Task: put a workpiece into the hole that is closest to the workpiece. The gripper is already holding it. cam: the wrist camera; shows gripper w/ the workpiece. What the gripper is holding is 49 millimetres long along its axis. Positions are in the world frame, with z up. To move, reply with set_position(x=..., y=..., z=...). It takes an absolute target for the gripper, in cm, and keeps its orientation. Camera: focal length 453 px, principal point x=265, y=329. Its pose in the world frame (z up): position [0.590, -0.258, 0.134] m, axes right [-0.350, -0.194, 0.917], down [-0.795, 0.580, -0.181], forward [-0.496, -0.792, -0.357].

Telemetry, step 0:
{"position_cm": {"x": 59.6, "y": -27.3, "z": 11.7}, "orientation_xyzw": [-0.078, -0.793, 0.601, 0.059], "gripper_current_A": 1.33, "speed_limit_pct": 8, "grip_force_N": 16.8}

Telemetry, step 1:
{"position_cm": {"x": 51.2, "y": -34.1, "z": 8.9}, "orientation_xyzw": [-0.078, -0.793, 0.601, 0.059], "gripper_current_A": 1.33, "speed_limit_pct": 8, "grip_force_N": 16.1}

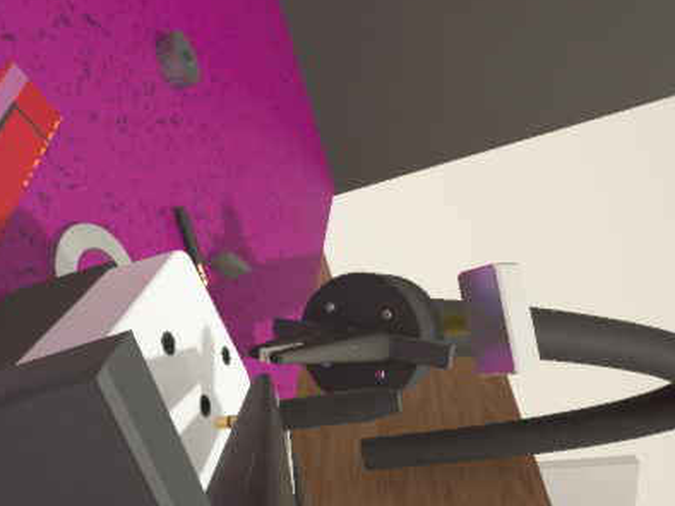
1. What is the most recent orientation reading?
[-0.078, -0.793, 0.601, 0.059]
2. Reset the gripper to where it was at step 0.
set_position(x=59.6, y=-27.3, z=11.7)
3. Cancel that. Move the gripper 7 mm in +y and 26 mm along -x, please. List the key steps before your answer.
Now at {"x": 51.2, "y": -34.1, "z": 8.9}
Move by {"x": -2.6, "y": 0.7, "z": 0.0}
x: 51.2 - 2.6 = 48.6
y: -34.1 + 0.7 = -33.4
z: 8.9 + 0.0 = 8.9
Answer: set_position(x=48.6, y=-33.4, z=8.9)
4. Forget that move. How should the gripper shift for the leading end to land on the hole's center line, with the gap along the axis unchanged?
set_position(x=51.6, y=-34.4, z=8.9)
